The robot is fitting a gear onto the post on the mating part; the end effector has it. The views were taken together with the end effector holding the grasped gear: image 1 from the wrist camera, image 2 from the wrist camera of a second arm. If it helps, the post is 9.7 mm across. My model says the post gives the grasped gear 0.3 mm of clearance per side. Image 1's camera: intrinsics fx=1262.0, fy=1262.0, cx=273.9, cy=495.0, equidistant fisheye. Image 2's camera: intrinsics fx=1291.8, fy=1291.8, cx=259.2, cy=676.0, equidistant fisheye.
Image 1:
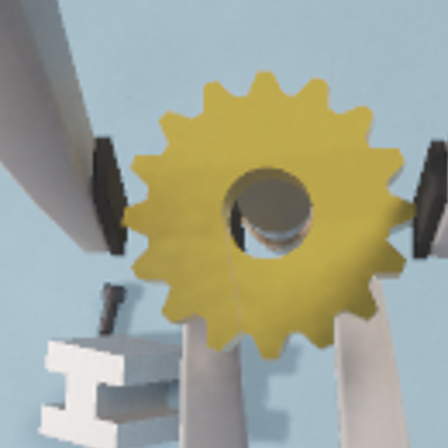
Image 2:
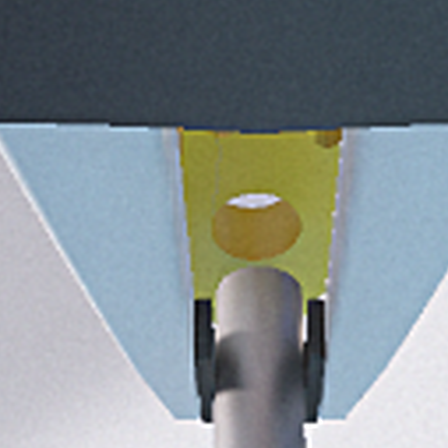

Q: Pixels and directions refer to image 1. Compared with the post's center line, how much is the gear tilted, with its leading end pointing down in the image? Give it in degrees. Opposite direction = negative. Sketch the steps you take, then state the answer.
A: Leading end at (272, 221)
10 mm back along its center line: (267, 212)
If it were straight, that would be at (271, 218)
The difference has a component of 5.9 px up in the image
At about 8.83 px/mm, that's 5.9 / 8.83 = 0.7 mm
Its tail end leans asin(0.7 / 10) = 4° that way, so its leading end points down in the image
=> 4
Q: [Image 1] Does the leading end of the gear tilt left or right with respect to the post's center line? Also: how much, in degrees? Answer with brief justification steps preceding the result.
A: Leading end at (272, 221)
10 mm back along its center line: (267, 212)
If it were straight, that would be at (271, 218)
The difference has a component of 3.9 px left
At about 8.91 px/mm, that's 3.9 / 8.91 = 0.4 mm
Its tail end leans asin(0.4 / 10) = 2° that way, so its leading end points right
=> Right, 2°
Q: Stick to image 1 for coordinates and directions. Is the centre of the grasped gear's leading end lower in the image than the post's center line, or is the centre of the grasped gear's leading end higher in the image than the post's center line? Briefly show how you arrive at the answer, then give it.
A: Leading end at (272, 221), post at (275, 195)
Gap along the axis ≈ 7.1 mm
Pushed straight on, it lands at (273, 224)
Its miss has a component of 29.2 px down in the image
Scale that way ≈ 7.88 px/mm
Offset = 29.2 / 7.88 = 3.7 mm
=> Lower
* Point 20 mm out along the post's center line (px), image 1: (271, 184)
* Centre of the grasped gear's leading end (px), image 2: (256, 227)
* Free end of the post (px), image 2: (259, 294)
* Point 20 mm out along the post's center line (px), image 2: (259, 175)
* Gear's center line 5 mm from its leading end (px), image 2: (254, 200)
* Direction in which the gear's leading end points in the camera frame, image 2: [0.04, 0.88, -0.48]
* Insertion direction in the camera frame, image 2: [0.00, 0.91, -0.42]
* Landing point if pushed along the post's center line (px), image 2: (256, 272)
